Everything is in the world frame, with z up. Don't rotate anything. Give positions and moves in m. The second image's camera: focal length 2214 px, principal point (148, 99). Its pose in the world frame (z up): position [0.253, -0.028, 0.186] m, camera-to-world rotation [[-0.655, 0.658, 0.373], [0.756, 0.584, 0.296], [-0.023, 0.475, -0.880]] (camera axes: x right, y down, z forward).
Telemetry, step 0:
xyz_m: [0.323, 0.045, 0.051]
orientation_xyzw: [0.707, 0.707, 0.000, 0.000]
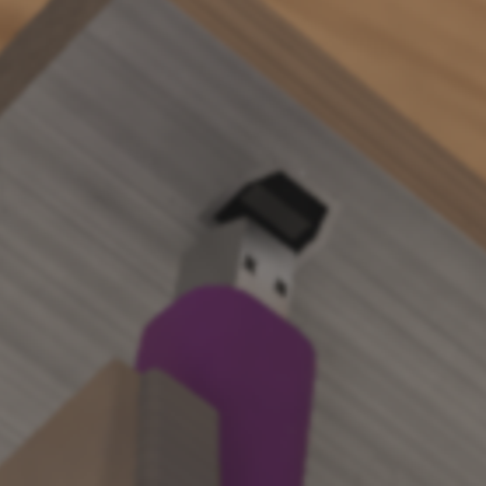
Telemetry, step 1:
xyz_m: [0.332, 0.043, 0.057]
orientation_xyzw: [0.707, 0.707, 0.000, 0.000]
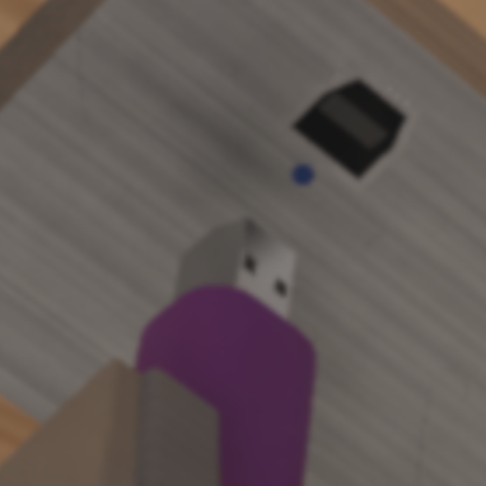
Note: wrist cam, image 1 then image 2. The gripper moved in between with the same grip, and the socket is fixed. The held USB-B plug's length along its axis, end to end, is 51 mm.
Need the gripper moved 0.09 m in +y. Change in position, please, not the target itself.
[0.000, 0.090, 0.000]

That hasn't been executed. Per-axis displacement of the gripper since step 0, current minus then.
[0.009, -0.002, 0.006]
